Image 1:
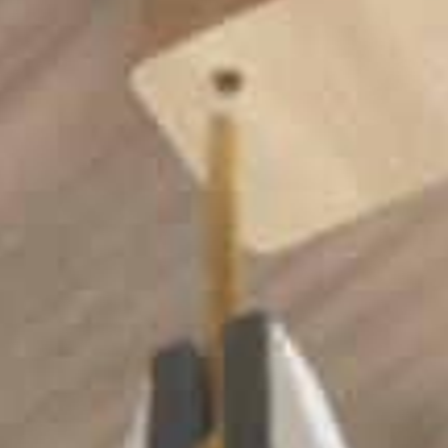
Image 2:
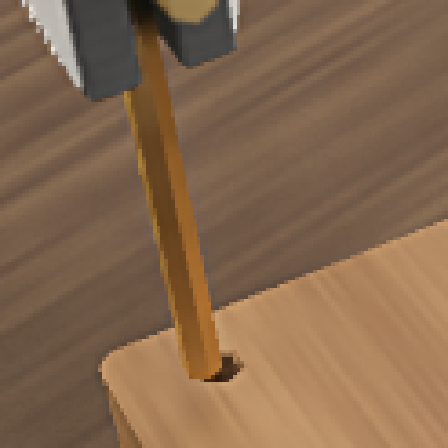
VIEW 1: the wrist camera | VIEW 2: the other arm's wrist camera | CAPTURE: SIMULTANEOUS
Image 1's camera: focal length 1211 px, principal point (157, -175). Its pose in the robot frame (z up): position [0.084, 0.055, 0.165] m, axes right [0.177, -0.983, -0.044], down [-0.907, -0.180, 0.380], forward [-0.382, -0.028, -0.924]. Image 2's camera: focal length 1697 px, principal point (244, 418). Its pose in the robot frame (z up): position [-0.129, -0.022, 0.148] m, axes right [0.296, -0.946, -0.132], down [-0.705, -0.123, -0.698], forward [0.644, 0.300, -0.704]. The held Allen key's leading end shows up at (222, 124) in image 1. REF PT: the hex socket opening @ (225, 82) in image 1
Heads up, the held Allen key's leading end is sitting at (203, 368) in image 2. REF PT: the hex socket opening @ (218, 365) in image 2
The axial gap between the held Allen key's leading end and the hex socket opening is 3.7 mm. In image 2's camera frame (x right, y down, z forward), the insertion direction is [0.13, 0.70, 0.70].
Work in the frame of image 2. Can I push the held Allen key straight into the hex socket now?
No. Shift the held Allen key 1.6 mm to the right and 3.9 mm away from the viewer. Then slide it straight in.
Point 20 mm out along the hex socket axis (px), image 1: (227, 177)
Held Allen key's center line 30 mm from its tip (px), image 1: (223, 286)
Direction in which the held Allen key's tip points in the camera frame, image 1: [0.04, -0.38, 0.92]
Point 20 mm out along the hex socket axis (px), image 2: (189, 219)
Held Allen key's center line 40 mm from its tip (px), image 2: (134, 36)
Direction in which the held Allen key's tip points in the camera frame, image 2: [0.13, 0.70, 0.70]
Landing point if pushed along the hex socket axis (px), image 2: (208, 393)
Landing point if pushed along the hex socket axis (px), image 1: (221, 108)
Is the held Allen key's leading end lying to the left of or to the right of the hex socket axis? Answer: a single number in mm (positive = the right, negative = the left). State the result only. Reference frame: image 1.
-0.6
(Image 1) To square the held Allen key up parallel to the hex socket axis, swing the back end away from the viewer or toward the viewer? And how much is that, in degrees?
0°
